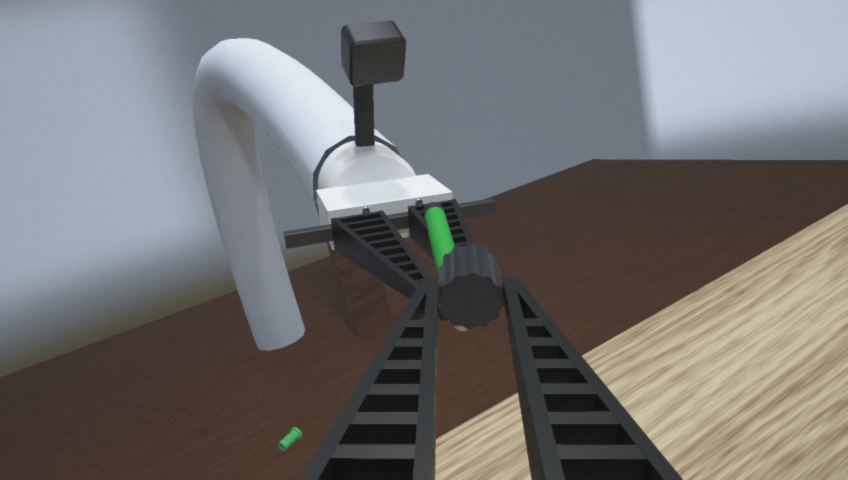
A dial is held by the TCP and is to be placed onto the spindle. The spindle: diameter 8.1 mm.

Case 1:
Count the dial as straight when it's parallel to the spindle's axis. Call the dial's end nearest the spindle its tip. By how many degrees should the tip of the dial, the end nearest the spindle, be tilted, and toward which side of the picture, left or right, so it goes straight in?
7° to the left
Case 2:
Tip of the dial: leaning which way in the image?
Right
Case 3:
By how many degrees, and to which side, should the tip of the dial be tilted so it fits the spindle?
7° to the left
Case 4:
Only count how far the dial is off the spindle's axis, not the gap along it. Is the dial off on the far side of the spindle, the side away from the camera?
No
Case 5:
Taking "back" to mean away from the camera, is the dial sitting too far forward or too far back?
too far forward
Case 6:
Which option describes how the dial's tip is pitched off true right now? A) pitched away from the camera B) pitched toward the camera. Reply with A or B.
A
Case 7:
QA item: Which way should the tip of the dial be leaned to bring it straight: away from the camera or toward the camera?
The tip should be leaned 4° toward the camera.
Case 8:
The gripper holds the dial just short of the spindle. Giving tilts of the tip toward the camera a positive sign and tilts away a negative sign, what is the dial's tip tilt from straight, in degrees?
-4°
